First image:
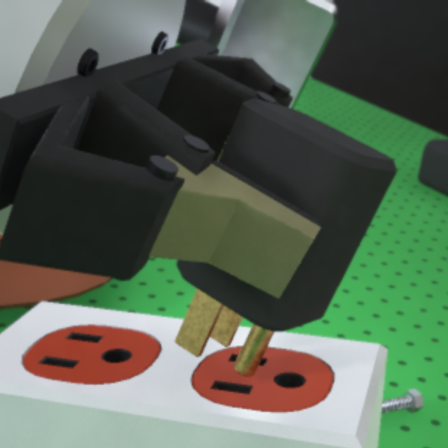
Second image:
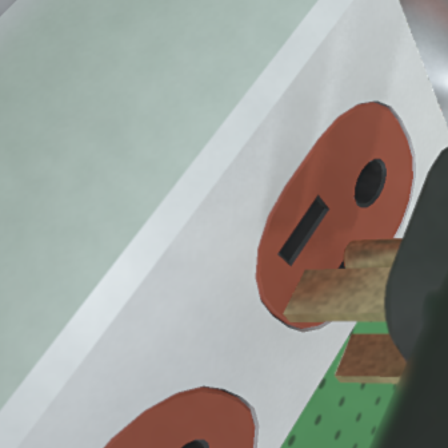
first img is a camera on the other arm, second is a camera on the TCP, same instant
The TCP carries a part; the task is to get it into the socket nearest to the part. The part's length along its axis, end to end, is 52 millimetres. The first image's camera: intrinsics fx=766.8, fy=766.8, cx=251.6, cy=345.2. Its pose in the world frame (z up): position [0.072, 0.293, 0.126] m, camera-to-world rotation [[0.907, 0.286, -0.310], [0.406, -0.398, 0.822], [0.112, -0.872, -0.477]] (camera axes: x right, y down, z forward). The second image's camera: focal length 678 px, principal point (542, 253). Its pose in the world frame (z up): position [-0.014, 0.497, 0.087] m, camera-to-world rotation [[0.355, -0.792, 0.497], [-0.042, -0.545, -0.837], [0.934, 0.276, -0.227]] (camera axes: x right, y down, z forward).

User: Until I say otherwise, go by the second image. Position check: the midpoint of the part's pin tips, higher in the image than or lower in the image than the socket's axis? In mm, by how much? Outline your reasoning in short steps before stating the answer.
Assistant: Tip at (335, 294), socket at (347, 219)
Gap along the axis ≈ 3.8 mm
Pushed straight in, it lands at (311, 282)
Its miss has a component of 72.2 px down in the image
Scale that way ≈ 7.92 px/mm
Offset = 72.2 / 7.92 = 9.1 mm
Final answer: 9.1 mm lower

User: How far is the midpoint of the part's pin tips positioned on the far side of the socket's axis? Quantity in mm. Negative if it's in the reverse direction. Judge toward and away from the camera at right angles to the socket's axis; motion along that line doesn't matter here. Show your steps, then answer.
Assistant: The second image: tip at (335, 294), socket at (347, 219)
The first image: tip at (221, 357), socket at (263, 376)
Let g be the gap along the axis, d the offset away from the second image's camera, and s the offset downward in the second image
s ≈ 9.1 mm
In the second image it looks 2.4 mm out along the axis: 0.86 g + 0.52 d - 0.03 s = 2.4
In the first image it looks 3.8 mm out along the axis: 0.87 g - 0.49 d + 0.01 s = 3.8
Solving: g = 3.7 mm, d = -1.0 mm
Final answer: -1.0

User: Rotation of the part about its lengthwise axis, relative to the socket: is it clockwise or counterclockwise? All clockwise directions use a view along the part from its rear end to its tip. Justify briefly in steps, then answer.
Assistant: Across its tip, its midline runs from (310, 349) to (357, 245)
Matched to the socket, that would run from (320, 357) to (349, 236)
So it's rolled about 15° clockwise
Final answer: Clockwise
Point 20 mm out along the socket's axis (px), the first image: (264, 290)
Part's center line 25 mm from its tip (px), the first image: (268, 254)
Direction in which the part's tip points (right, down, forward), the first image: [-0.40, 0.84, 0.36]
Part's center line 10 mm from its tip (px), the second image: (408, 292)
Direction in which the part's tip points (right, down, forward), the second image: [-0.96, 0.03, 0.27]
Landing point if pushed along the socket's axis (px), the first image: (221, 372)
